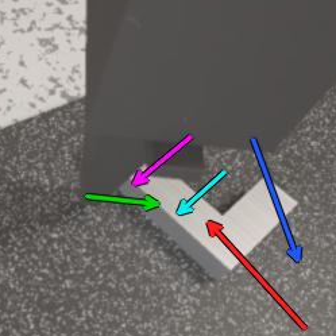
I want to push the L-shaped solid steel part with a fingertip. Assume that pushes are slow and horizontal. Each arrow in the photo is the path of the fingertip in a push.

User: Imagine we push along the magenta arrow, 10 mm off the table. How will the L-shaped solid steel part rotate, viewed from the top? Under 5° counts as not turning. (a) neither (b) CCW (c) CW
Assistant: b
